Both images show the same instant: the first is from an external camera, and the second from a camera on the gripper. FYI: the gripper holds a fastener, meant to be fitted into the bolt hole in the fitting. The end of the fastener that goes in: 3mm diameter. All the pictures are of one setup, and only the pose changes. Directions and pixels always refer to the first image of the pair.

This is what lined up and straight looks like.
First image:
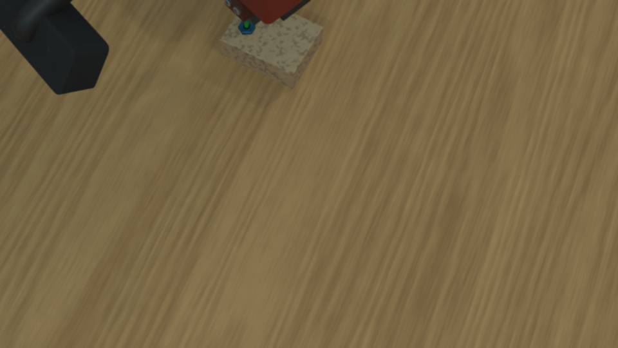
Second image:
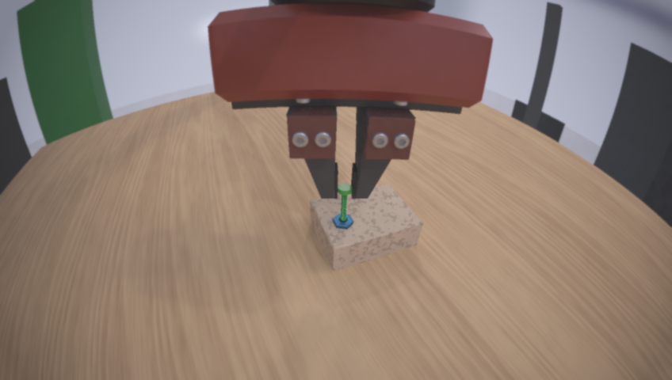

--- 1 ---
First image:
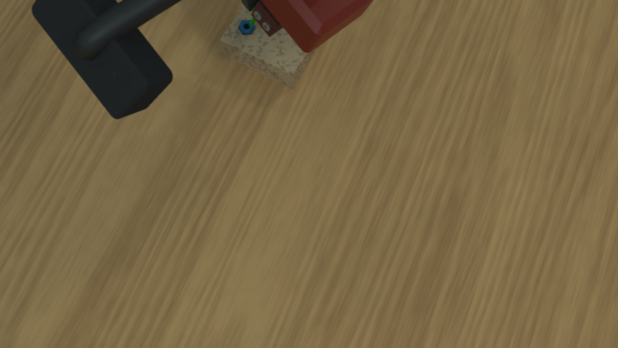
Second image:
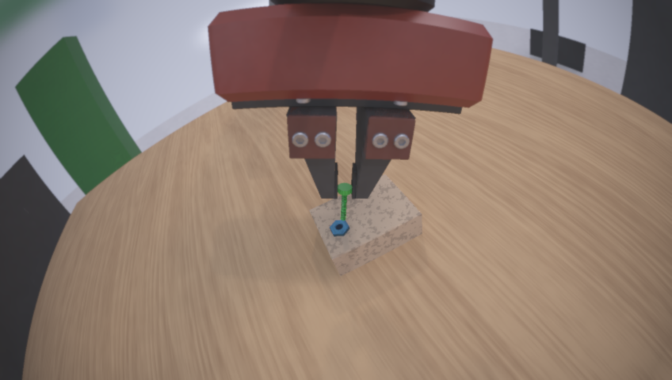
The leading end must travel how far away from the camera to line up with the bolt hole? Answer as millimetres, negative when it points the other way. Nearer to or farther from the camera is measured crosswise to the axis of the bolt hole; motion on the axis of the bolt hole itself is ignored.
+2.3

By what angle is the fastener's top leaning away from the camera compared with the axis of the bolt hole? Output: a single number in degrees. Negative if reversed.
-9.6

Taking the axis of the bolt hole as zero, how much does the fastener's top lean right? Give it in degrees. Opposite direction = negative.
+14.5

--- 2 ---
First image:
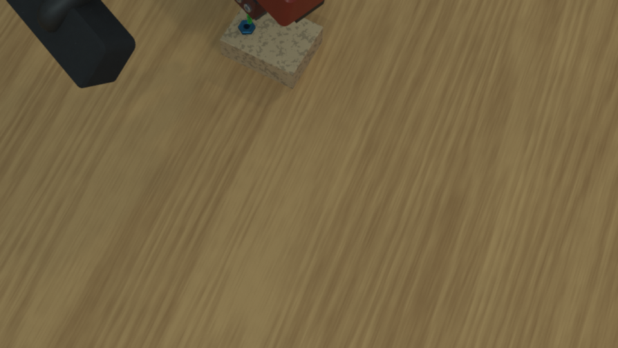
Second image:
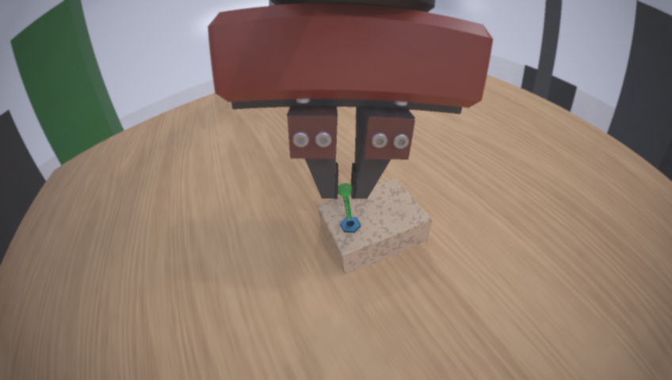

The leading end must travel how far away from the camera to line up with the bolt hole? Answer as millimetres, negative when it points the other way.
-1.9

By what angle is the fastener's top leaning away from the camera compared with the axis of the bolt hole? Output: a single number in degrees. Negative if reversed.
+2.5

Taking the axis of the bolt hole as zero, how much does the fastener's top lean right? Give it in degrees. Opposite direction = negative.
-1.7

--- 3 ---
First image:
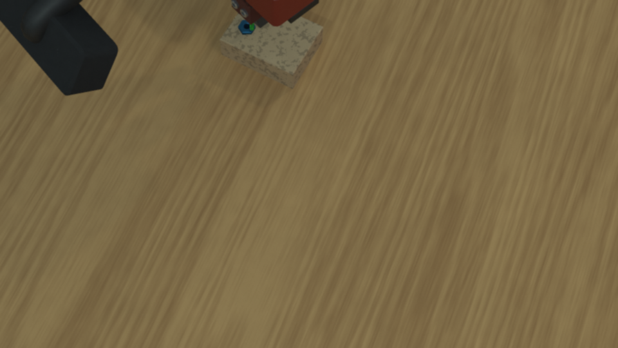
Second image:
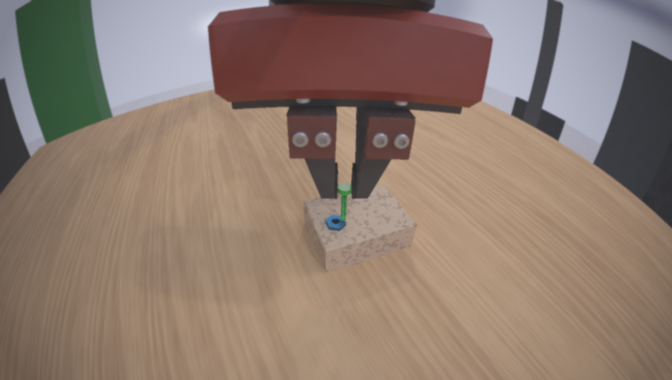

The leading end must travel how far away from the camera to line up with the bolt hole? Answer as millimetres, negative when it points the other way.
+2.5

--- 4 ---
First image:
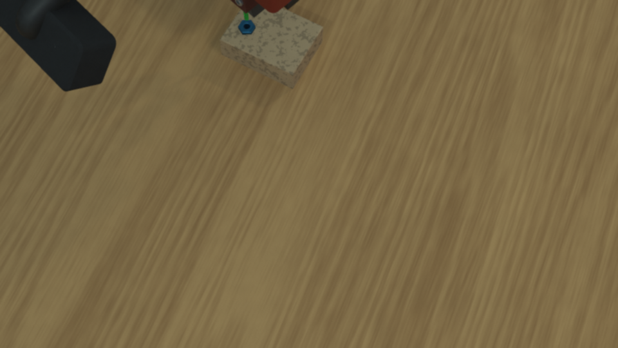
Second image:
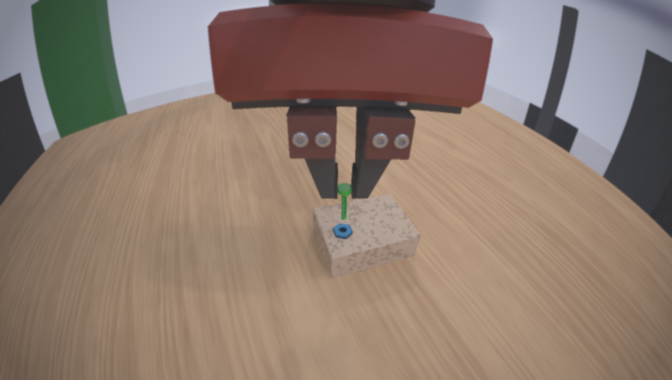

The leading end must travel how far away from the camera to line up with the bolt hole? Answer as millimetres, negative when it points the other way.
0.0

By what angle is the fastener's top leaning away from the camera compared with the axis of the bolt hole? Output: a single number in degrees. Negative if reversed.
-0.1
